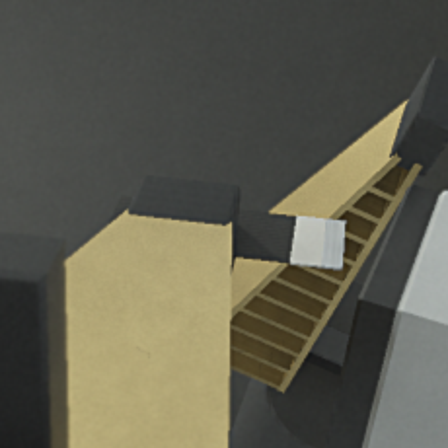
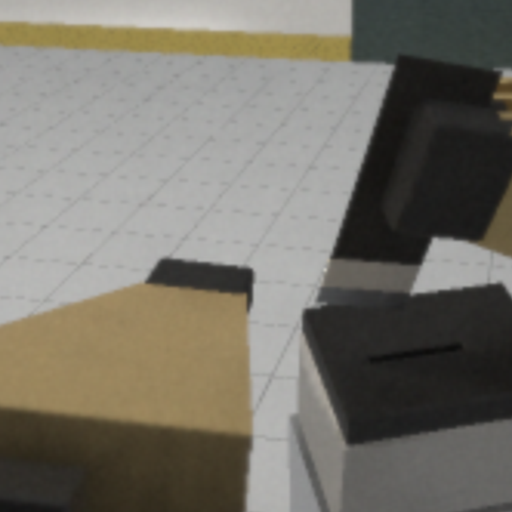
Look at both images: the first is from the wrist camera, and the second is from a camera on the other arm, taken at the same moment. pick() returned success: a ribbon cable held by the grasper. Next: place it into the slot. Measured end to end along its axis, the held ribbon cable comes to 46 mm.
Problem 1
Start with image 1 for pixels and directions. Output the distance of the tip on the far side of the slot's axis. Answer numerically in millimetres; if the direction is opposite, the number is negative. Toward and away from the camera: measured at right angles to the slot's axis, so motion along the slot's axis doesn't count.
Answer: 6.2
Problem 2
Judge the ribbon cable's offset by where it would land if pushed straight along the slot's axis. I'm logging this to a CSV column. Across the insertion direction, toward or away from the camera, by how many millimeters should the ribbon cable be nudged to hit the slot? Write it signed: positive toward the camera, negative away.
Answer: 6.2
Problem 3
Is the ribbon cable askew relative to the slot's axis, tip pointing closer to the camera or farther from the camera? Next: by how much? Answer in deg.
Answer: Farther, 8°
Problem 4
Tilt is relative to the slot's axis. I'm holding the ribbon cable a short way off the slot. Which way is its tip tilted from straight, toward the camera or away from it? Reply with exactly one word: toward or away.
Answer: away
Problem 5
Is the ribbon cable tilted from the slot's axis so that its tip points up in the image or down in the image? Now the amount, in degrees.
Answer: Up, 10°
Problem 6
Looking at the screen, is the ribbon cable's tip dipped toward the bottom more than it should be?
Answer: No
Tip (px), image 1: (343, 244)
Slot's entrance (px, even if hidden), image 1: (371, 305)
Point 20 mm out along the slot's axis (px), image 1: (271, 274)
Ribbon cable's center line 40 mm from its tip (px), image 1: (143, 221)
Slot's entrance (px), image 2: (417, 352)
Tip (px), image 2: (359, 305)
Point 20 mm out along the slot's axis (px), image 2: (430, 263)
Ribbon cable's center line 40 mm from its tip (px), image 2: (436, 103)
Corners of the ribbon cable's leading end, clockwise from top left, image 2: (316, 302), (401, 307), (401, 309), (316, 303)
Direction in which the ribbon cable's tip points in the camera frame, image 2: [-0.26, 0.71, 0.65]
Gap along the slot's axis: 9.0 mm
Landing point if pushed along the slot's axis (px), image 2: (356, 344)
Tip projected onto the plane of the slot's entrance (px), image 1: (387, 257)
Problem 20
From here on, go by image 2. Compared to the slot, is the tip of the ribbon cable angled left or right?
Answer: Left.
